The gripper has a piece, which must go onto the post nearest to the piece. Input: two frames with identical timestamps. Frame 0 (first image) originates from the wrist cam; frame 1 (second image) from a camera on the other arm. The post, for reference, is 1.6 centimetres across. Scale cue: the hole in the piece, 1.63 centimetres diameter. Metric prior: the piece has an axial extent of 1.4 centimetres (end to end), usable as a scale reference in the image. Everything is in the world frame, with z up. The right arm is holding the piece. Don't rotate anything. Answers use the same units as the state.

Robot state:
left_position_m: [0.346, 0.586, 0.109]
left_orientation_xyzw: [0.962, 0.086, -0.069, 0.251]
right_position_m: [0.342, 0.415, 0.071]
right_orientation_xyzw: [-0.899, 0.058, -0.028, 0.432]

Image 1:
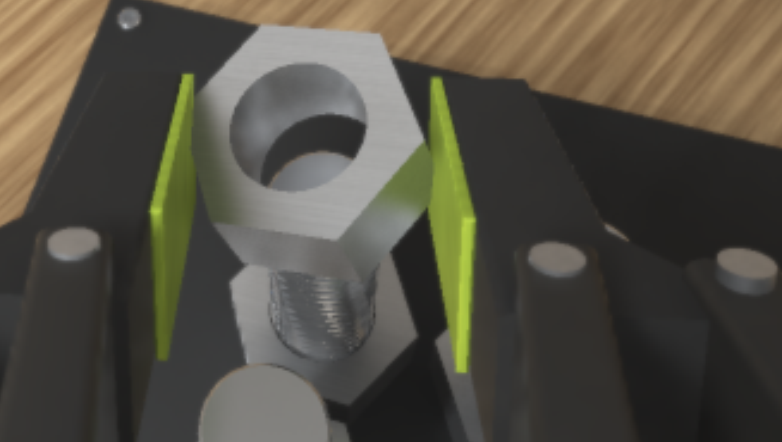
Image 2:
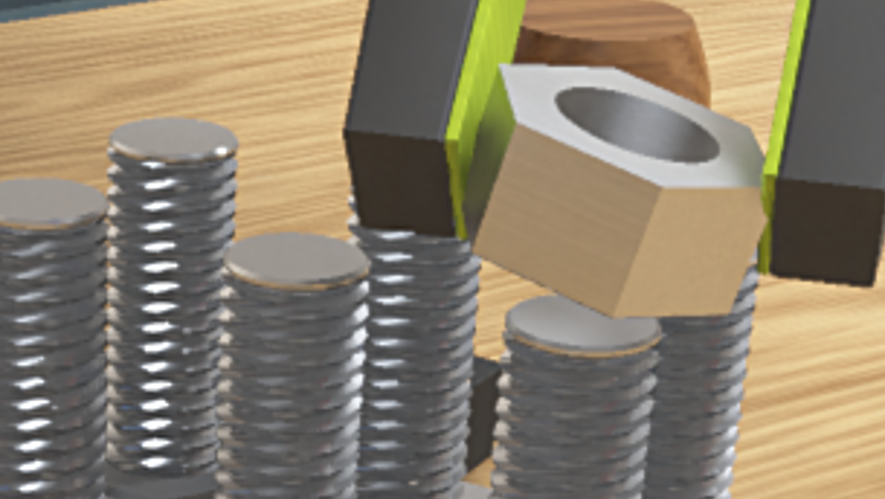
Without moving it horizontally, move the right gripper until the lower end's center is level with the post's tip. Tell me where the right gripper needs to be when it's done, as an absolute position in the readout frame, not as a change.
[0.342, 0.415, 0.064]
